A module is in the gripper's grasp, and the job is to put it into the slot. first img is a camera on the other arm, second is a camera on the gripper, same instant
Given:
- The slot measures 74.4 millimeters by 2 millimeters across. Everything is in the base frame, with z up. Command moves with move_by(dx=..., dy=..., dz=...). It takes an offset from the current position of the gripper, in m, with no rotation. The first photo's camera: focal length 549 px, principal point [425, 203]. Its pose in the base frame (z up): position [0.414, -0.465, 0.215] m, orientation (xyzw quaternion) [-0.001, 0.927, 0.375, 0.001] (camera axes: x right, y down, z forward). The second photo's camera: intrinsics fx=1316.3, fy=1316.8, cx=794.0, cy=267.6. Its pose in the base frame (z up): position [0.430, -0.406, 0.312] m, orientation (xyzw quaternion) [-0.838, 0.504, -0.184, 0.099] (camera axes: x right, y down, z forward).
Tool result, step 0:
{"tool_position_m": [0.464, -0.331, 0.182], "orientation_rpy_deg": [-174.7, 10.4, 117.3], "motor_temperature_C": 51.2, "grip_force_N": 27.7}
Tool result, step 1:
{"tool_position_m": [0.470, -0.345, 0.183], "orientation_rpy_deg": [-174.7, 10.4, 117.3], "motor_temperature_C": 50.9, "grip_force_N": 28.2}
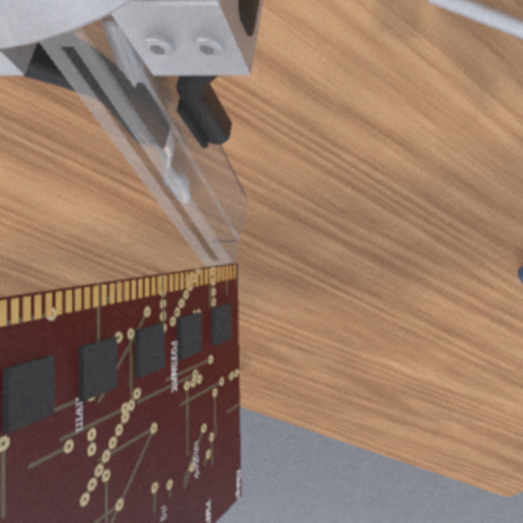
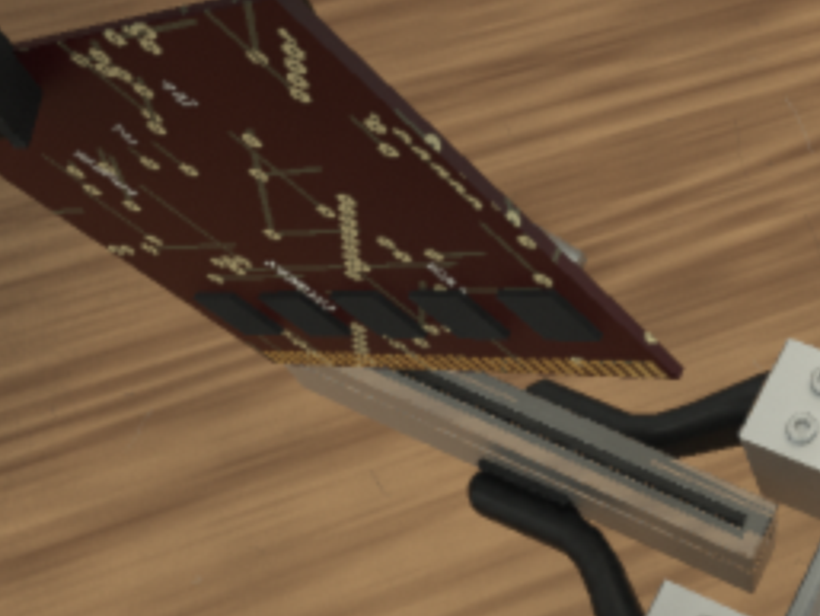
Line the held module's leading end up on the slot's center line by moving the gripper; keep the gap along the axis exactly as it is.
move_by(dx=0.002, dy=-0.002, dz=0.000)
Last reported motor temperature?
50.9 C
